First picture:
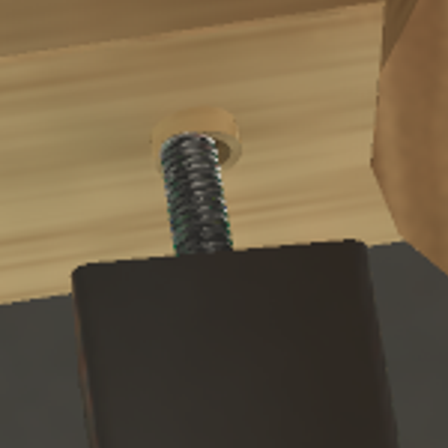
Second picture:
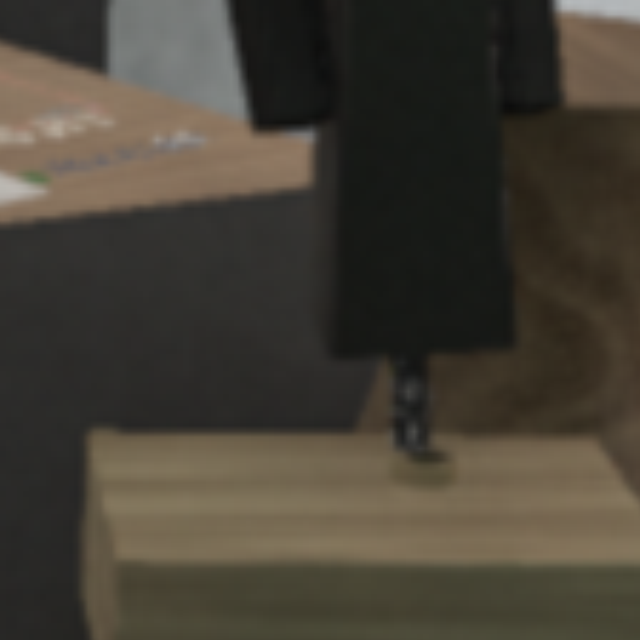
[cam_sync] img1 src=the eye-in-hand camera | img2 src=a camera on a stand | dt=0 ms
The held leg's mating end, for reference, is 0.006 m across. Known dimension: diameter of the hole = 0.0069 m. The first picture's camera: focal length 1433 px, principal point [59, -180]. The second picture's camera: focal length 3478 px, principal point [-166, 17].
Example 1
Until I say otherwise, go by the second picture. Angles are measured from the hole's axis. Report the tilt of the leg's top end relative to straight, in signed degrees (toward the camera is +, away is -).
+2°
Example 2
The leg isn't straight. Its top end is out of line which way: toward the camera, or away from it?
toward
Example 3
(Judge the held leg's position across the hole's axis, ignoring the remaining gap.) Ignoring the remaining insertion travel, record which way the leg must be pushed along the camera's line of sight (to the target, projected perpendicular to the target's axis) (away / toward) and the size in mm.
Toward, 2.8 mm
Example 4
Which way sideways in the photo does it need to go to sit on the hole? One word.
right
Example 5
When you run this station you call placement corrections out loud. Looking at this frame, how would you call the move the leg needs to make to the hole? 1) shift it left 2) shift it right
2
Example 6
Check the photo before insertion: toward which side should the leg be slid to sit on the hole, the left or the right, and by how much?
The right, 2.0 mm
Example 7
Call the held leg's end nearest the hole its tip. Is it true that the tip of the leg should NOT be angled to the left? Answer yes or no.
no
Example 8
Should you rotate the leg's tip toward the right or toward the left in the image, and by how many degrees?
Toward the left, 4°
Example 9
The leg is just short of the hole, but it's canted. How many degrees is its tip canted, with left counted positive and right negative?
-4°
